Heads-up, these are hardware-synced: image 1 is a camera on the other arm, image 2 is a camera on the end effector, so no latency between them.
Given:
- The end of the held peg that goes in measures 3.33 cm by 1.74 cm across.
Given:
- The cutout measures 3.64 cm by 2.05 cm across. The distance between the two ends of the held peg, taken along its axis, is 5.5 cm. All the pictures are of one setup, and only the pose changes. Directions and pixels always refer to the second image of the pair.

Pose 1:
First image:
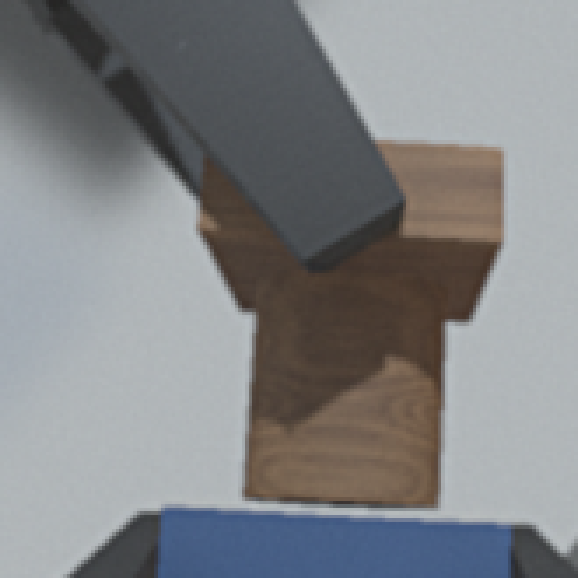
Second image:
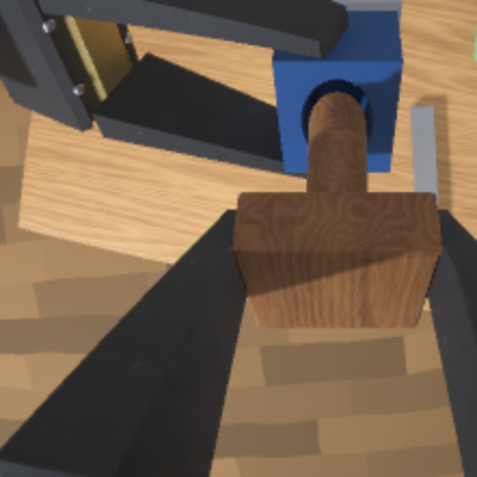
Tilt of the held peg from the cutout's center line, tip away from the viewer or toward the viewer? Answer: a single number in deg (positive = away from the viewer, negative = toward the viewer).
0.0

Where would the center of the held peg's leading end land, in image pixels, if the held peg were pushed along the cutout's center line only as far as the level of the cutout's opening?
(337, 122)

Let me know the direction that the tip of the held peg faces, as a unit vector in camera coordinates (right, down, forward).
[0.00, -0.81, 0.59]

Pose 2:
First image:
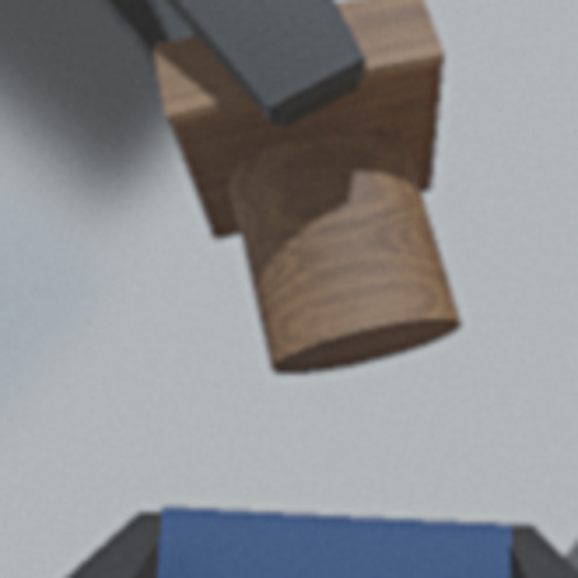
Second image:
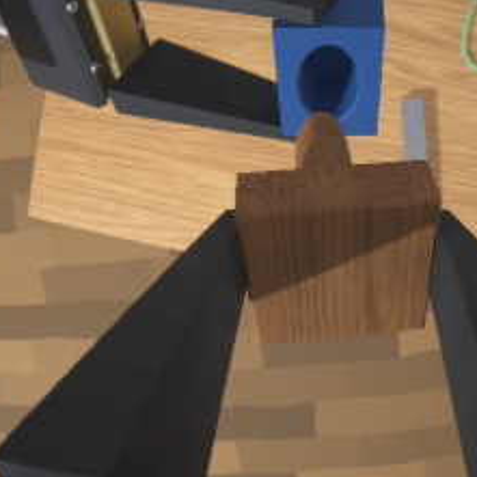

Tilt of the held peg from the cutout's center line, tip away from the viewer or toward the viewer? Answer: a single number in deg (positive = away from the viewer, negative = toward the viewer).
17.0

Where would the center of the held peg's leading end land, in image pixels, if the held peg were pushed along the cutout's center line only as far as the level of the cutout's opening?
(323, 92)

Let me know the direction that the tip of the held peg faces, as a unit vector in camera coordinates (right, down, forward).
[-0.11, -0.57, 0.81]

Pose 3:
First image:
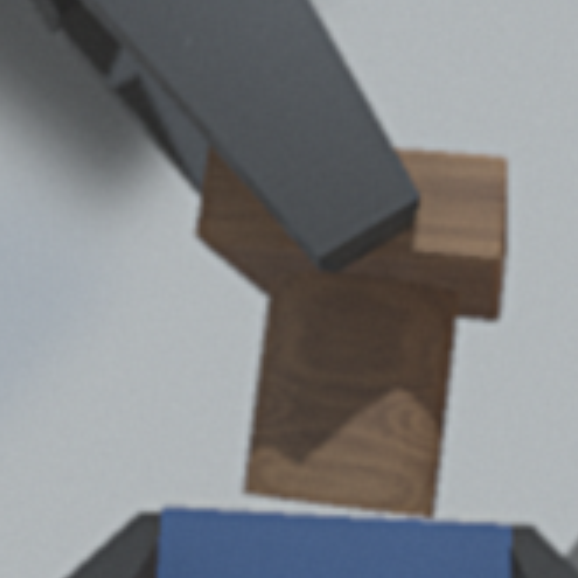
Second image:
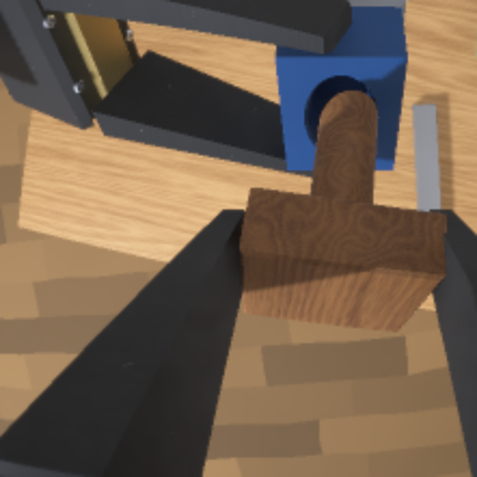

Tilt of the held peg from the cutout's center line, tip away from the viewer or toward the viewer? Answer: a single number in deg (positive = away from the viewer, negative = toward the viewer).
-4.1

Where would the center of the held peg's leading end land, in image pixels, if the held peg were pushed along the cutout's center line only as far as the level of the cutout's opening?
(348, 118)

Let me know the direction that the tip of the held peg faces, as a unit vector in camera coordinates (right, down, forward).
[0.09, -0.85, 0.52]
